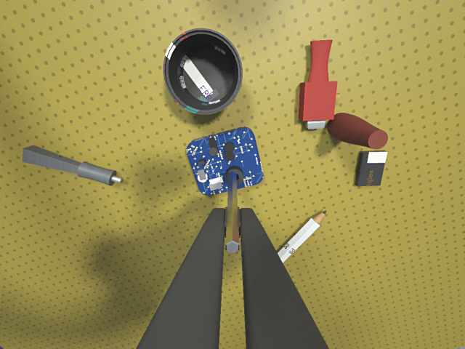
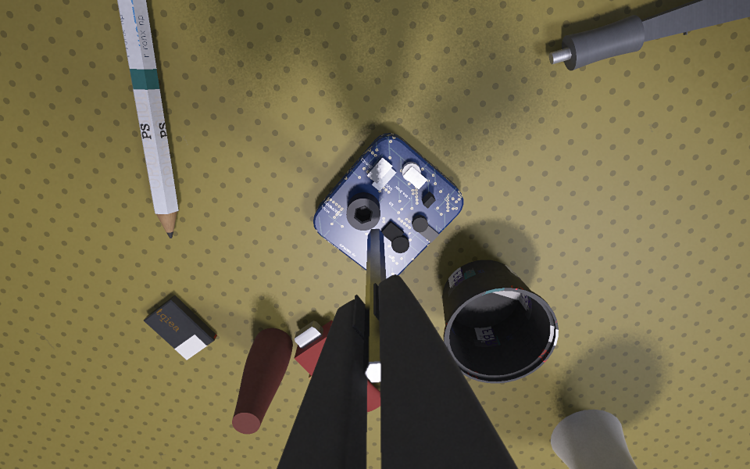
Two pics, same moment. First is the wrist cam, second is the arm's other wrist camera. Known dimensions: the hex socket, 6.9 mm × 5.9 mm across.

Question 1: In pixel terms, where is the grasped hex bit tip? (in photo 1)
(232, 175)

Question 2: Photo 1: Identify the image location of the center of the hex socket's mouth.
(234, 177)

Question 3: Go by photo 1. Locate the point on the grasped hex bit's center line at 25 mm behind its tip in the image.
(232, 189)

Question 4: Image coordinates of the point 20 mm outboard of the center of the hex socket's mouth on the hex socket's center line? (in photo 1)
(234, 188)

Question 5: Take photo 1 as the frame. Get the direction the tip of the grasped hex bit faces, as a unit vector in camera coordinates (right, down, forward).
[0.00, -0.36, 0.93]

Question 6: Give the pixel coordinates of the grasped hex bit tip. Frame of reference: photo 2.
(375, 235)

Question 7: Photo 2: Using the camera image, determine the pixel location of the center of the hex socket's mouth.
(363, 214)

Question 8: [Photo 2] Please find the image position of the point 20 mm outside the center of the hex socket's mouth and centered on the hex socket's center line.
(362, 233)

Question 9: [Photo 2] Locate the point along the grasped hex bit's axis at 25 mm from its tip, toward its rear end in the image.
(375, 263)

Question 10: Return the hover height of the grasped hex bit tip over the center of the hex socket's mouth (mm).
11.1

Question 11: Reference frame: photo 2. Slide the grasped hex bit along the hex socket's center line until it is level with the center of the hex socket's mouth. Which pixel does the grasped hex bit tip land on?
(375, 224)

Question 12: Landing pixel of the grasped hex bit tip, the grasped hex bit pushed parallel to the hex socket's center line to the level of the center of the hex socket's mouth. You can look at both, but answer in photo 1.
(232, 169)

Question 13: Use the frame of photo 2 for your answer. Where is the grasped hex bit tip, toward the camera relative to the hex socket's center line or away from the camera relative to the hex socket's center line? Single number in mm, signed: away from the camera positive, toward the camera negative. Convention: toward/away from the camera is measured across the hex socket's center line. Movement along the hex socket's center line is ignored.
4.2

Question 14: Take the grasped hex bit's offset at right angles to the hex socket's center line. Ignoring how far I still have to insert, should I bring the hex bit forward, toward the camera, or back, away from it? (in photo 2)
I should bring it forward.

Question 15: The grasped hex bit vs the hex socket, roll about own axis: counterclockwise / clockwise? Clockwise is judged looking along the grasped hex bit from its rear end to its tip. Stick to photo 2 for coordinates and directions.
Clockwise

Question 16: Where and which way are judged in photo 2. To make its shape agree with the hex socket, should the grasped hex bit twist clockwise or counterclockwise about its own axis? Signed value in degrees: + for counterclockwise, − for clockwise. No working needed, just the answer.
15

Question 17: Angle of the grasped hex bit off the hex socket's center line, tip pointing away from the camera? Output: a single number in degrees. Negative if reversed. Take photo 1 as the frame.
0

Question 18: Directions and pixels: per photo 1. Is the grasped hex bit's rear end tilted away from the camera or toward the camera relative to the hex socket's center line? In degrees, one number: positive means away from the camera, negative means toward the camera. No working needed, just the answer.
0
